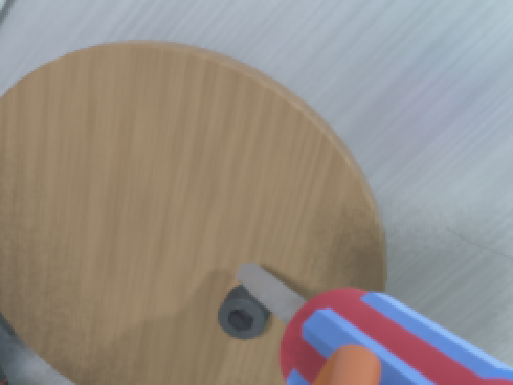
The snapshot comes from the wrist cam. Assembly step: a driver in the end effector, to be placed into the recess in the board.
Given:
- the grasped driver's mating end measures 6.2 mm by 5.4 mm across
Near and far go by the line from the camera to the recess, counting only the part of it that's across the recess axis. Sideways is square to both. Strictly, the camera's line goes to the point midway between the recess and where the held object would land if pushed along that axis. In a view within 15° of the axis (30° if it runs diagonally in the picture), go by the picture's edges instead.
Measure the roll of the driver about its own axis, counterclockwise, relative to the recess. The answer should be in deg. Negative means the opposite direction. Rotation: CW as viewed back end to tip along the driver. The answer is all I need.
-11
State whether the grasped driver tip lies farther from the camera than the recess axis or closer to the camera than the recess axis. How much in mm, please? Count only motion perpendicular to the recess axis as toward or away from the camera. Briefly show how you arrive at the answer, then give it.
Tip at (247, 273), recess at (240, 320)
Gap along the axis ≈ 3.6 mm
Pushed straight in, it lands at (251, 267)
Its miss has a component of 52.1 px closer to the camera
Scale that way ≈ 3.45 px/mm
Offset = 52.1 / 3.45 = 15.1 mm
Final answer: closer, 15.1 mm
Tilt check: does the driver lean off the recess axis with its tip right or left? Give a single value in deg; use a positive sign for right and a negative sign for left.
-22
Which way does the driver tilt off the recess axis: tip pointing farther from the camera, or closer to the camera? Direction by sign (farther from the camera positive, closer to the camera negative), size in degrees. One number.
26
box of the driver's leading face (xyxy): [235, 261, 260, 285]
